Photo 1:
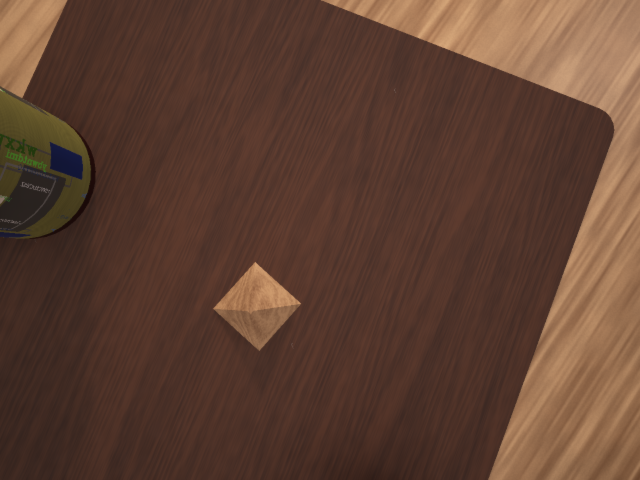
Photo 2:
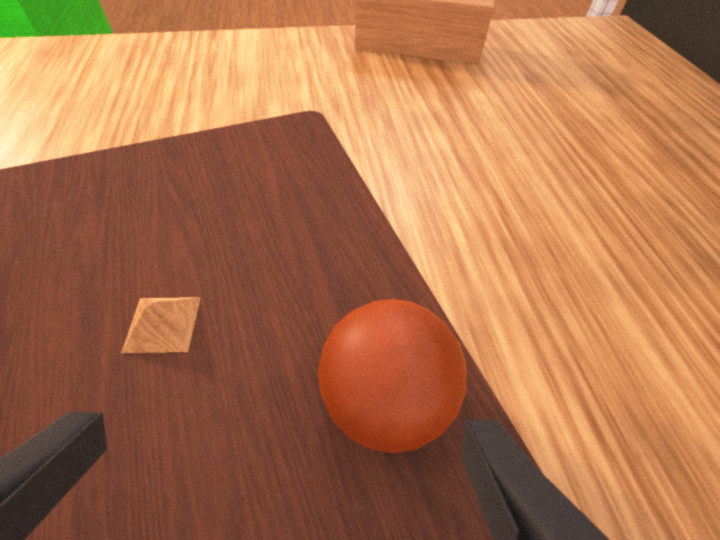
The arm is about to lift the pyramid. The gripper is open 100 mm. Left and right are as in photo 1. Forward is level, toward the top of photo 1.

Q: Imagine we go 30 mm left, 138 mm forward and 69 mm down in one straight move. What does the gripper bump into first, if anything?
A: Nothing
